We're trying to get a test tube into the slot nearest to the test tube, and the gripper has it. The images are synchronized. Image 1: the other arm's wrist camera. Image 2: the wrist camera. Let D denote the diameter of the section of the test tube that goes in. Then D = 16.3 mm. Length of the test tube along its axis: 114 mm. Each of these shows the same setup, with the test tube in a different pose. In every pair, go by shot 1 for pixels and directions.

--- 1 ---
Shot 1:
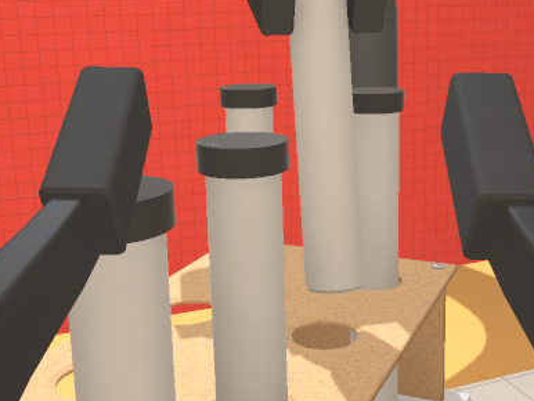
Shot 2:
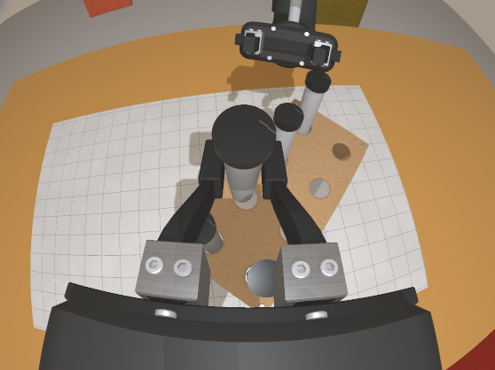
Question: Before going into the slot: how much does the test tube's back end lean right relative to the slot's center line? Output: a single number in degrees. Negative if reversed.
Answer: -3
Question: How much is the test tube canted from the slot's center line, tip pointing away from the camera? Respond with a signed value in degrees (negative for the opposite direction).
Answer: -10
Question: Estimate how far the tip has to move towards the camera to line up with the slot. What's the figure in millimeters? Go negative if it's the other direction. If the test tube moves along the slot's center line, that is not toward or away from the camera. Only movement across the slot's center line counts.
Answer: 0.3
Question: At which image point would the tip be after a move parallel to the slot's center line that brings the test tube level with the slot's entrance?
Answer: (335, 331)
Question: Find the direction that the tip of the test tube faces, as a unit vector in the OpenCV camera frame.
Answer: [0.06, 1.00, 0.02]

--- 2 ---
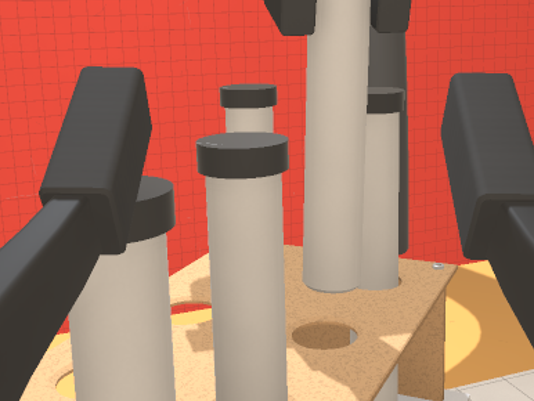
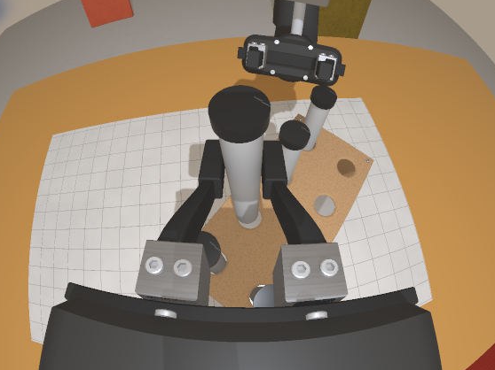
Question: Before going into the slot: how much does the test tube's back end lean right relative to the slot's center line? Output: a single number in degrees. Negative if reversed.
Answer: 2
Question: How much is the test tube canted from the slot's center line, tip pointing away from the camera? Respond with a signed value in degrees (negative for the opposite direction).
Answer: -1
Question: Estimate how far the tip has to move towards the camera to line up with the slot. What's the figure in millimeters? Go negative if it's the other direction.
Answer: 1.9
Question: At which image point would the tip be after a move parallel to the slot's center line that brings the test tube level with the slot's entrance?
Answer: (332, 329)
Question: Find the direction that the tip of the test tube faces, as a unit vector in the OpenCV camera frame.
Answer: [-0.02, 0.98, 0.18]

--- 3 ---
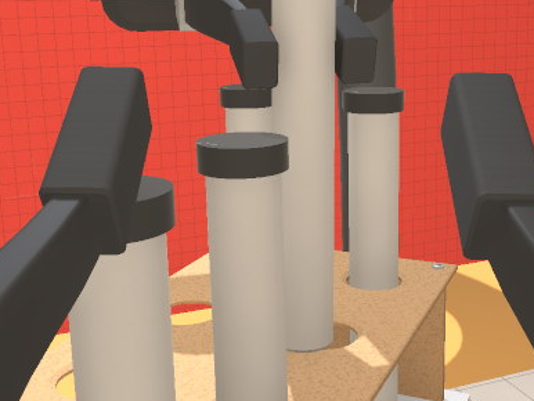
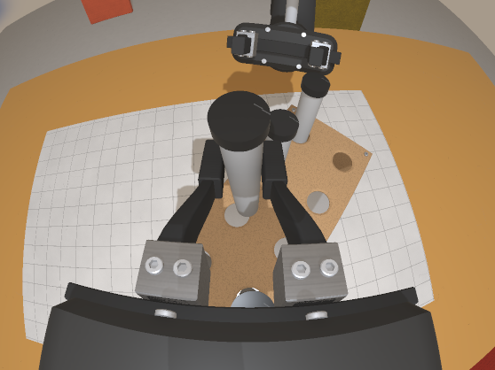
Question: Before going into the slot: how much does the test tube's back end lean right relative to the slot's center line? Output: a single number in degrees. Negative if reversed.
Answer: 1
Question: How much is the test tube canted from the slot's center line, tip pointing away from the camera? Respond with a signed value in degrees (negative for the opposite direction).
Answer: -4
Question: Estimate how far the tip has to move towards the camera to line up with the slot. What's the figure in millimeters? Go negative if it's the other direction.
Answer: -7.5
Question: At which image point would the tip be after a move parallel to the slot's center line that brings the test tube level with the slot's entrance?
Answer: (303, 344)
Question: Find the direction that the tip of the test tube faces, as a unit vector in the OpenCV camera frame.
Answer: [0.00, 0.99, 0.13]

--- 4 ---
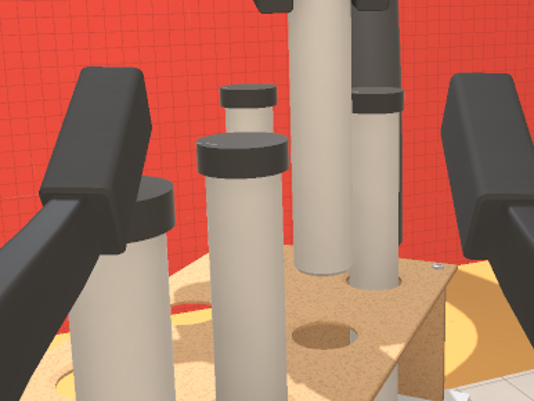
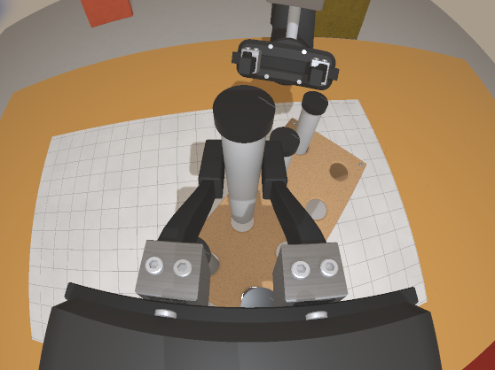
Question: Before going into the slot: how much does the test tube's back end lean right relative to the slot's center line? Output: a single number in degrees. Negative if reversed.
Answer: 0
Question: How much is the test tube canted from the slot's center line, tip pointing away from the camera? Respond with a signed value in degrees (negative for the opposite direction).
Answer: 0
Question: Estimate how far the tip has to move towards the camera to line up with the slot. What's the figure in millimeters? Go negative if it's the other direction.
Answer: 0.0
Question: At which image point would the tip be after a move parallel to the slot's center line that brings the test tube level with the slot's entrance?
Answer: (324, 331)
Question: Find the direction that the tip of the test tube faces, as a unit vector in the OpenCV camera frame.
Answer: [0.02, 0.98, 0.20]

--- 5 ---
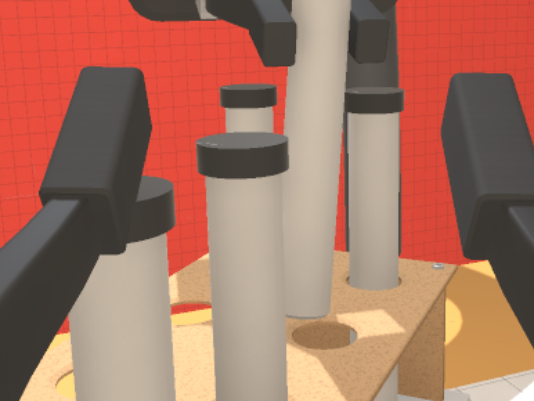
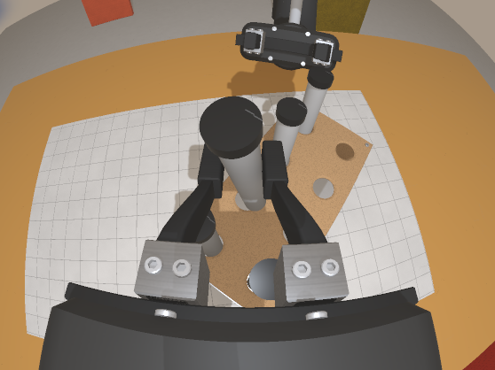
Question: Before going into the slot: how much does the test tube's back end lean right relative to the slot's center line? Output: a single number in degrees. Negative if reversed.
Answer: 5
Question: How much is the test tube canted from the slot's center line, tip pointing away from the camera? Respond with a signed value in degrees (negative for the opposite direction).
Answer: -9
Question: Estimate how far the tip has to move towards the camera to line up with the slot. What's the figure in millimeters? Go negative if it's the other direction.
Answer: 2.0
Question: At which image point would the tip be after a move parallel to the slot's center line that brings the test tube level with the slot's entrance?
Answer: (301, 329)
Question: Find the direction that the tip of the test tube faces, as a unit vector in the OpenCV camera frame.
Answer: [-0.07, 1.00, 0.04]

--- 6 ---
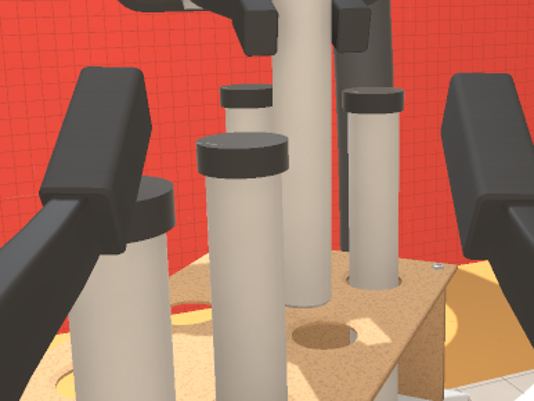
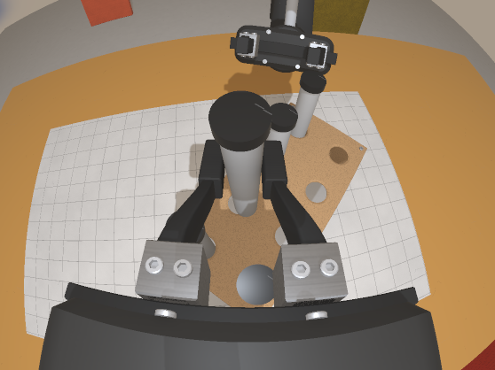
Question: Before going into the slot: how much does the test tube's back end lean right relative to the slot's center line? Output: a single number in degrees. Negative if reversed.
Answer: 1
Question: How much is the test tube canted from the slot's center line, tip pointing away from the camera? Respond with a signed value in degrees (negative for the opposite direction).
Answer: -5
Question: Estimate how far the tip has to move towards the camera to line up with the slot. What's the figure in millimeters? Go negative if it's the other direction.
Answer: 4.4
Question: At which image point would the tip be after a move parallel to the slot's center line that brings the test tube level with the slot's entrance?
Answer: (303, 325)
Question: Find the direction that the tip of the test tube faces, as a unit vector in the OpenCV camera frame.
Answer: [0.00, 0.99, 0.12]
